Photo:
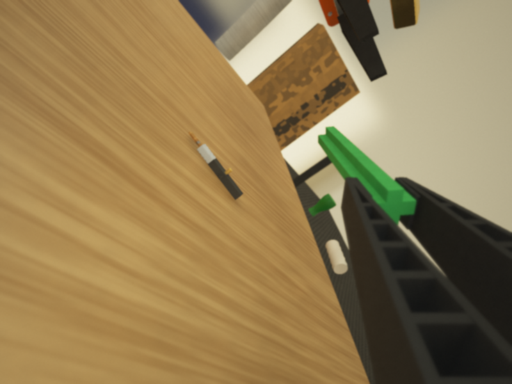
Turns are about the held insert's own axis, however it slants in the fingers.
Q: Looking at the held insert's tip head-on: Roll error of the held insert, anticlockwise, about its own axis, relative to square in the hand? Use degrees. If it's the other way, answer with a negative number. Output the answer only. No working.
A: -5
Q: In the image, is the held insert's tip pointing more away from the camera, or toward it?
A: Away
